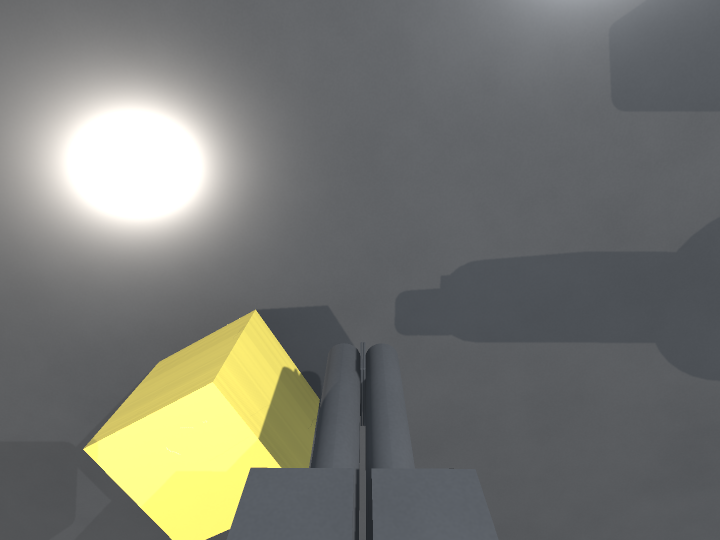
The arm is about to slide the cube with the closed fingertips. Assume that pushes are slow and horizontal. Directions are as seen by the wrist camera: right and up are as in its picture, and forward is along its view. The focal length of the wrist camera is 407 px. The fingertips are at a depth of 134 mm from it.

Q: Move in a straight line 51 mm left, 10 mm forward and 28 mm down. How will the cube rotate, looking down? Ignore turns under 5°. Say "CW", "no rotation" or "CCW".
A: no rotation
